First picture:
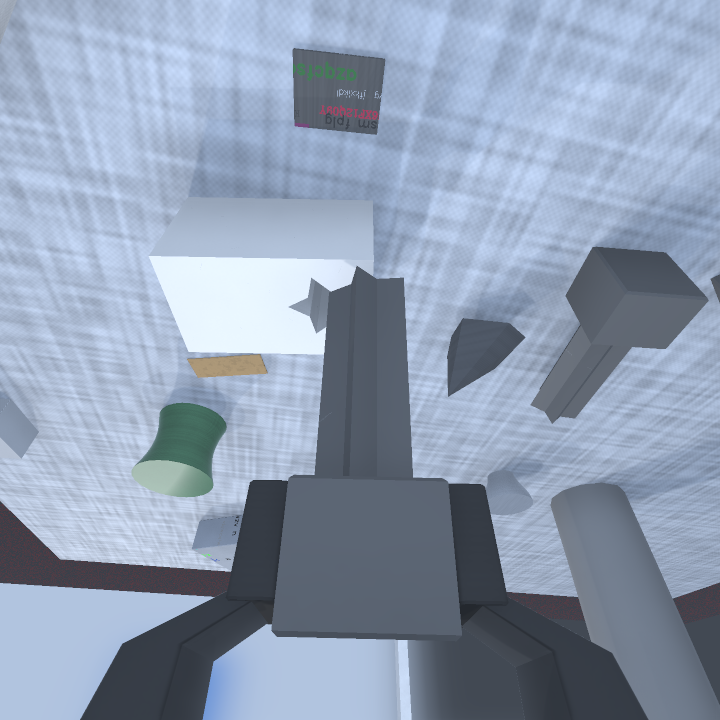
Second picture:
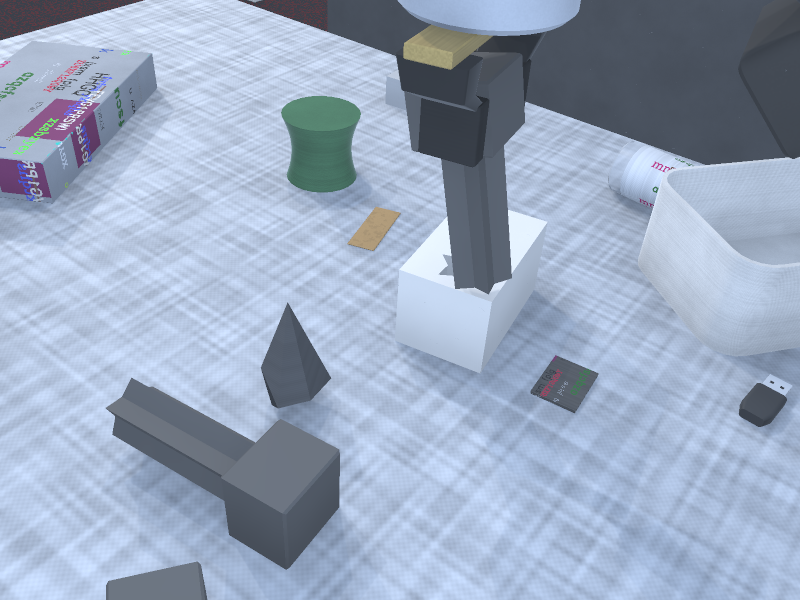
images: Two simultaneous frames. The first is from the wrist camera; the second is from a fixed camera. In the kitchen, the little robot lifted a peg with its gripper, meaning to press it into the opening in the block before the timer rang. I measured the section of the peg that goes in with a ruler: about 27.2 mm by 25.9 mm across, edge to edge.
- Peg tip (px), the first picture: [369, 293]
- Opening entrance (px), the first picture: [325, 307]
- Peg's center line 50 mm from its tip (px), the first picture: [367, 423]
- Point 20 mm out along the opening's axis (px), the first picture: [321, 342]
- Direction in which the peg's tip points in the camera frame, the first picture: [0.02, -0.85, 0.52]
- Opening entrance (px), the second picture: [464, 267]
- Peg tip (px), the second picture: [481, 278]
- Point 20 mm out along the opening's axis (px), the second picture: [468, 234]
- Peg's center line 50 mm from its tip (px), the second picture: [473, 182]
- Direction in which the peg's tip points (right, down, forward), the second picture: [0.13, 0.83, 0.54]
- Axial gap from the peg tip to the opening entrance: 9.9 mm
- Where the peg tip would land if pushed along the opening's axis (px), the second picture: [478, 295]
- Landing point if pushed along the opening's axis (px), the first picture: [369, 276]

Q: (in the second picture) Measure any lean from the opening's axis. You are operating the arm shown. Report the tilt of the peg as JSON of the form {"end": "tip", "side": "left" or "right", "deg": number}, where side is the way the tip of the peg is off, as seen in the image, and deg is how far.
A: {"end": "tip", "side": "right", "deg": 11}

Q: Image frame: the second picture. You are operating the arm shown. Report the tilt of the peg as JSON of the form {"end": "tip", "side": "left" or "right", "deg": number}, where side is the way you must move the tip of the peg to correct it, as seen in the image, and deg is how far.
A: {"end": "tip", "side": "left", "deg": 11}

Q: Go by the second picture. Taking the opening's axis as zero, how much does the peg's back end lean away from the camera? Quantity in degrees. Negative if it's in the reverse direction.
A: +4

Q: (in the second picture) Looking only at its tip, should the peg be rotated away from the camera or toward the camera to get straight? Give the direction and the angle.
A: Away from the camera, 4°

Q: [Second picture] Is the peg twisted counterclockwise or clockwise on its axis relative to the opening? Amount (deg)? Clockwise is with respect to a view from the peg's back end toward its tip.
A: 0 degrees

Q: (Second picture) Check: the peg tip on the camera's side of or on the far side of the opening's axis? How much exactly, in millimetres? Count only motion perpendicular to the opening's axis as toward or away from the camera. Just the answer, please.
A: Camera's side, 21.0 mm
